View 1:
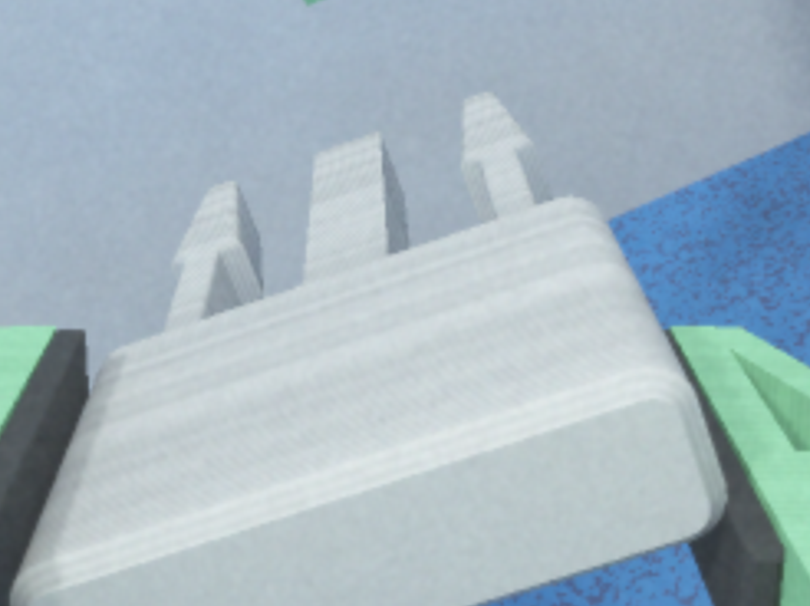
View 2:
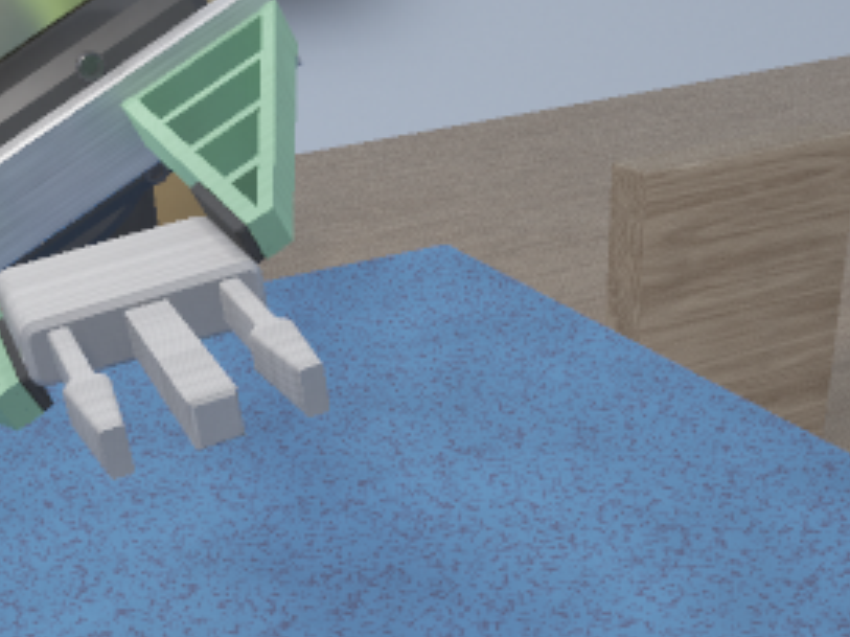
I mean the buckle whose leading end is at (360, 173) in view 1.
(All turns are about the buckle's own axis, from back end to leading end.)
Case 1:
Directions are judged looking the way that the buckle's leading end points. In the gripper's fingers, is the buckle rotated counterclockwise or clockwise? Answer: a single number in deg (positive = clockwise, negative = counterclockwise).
-20
